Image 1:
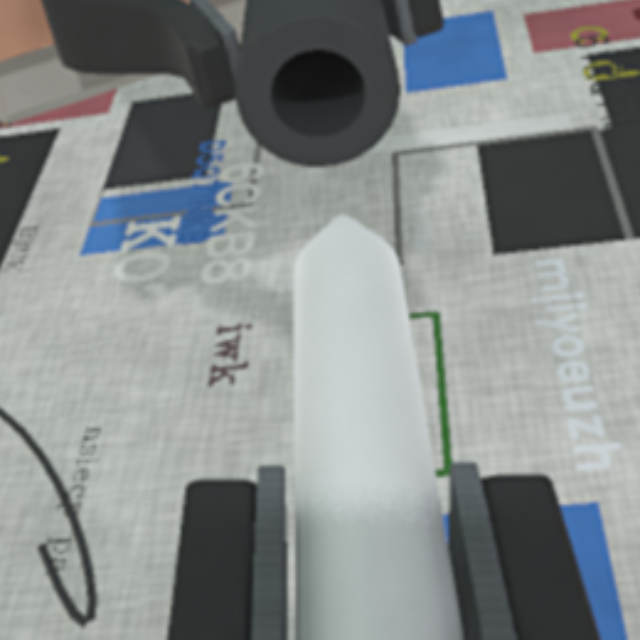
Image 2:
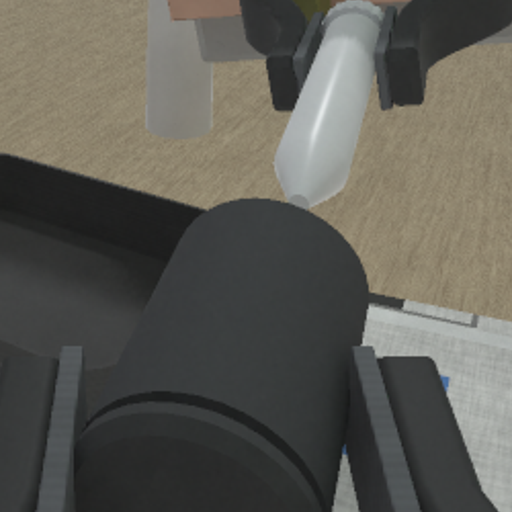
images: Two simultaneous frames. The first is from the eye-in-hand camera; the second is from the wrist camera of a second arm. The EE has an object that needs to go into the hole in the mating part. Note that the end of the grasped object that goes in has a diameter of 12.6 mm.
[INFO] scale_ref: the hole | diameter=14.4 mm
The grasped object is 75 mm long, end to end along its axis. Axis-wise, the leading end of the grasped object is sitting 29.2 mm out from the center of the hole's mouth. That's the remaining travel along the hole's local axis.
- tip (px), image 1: (342, 226)
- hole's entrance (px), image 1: (318, 93)
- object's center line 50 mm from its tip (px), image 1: (368, 518)
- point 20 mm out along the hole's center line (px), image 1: (321, 152)
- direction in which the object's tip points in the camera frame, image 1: [0.01, -0.35, 0.94]
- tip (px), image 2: (298, 203)
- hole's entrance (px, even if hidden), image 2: (269, 281)
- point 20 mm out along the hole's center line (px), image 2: (297, 199)
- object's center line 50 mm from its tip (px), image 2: (341, 74)
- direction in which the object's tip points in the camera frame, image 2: [-0.30, 0.37, -0.88]
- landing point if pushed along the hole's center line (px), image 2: (259, 321)
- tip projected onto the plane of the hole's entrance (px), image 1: (334, 130)

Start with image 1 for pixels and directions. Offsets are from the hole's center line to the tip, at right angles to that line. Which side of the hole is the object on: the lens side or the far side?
the far side

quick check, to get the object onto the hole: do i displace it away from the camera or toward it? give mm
toward the camera, 6.2 mm

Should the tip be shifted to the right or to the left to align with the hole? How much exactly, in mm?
left, 2.1 mm

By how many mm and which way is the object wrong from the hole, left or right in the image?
2.1 mm right

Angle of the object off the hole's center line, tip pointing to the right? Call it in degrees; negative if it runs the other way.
0
